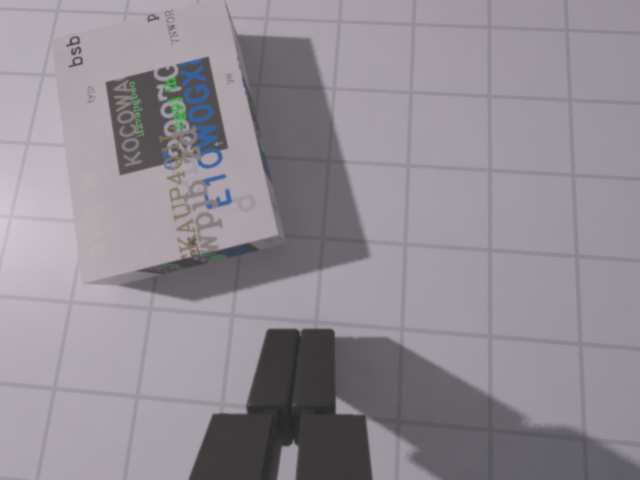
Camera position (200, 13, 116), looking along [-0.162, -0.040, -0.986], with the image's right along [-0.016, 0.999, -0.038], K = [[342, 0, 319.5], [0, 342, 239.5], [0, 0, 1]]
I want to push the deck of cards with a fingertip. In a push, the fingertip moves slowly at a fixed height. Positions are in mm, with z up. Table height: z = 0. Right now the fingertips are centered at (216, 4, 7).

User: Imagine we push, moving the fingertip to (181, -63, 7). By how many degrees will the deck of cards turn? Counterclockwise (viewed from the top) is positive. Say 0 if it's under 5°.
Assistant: -29

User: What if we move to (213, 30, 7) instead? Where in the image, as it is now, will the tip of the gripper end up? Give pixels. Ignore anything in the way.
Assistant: (386, 339)

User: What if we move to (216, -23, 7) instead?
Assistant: (216, 345)
